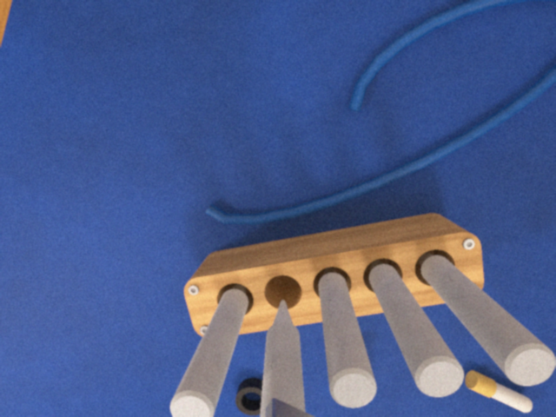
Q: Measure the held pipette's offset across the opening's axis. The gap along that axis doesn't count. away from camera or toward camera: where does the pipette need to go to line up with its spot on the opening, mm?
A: toward camera, 3 mm
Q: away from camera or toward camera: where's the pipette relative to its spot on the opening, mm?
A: away from camera, 3 mm
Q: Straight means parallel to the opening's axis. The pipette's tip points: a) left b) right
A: a
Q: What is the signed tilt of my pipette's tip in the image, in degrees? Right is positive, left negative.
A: -3°
